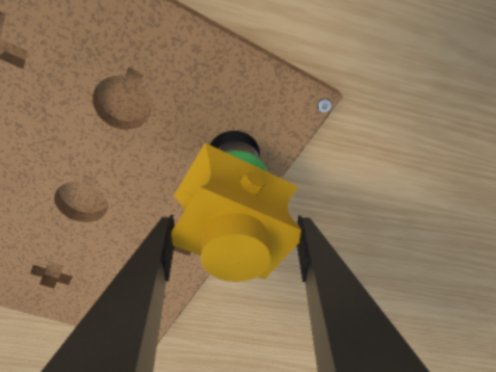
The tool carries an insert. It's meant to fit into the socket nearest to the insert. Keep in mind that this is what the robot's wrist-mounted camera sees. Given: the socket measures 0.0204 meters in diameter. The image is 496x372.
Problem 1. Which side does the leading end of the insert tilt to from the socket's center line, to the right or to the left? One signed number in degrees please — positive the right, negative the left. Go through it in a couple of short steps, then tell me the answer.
Leading end at (235, 160)
50 mm back along its center line: (235, 245)
If it were straight, that would be at (242, 243)
The difference has a component of 7.2 px to the left
At about 3.07 px/mm, that's 7.2 / 3.07 = 2.3 mm
Its rear end leans asin(2.3 / 50) = 3° that way, so its leading end points to the right
=> 3
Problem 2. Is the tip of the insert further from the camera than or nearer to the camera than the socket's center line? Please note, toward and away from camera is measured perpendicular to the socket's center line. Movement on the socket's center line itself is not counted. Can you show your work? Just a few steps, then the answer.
Leading end at (235, 160), socket at (233, 153)
Gap along the axis ≈ 2.4 mm
Pushed straight in, it lands at (235, 157)
Its miss has a component of 3.4 px further from the camera
Scale that way ≈ 2.01 px/mm
Offset = 3.4 / 2.01 = 1.7 mm
=> Further
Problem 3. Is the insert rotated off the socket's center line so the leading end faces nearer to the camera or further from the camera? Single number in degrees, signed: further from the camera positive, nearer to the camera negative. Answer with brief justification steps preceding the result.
If it were straight, the insert would be seen about 33° from end-on
It's seen about 34° from end-on
Its rear end leans 34 - 33 = 1° further from the camera, so its leading end points nearer to the camera
=> -1
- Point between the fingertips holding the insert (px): (235, 226)
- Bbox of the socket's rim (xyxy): [209, 132, 257, 173]
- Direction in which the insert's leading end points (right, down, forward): [0.02, -0.63, 0.77]
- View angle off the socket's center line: 32°
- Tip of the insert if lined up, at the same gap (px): (233, 156)
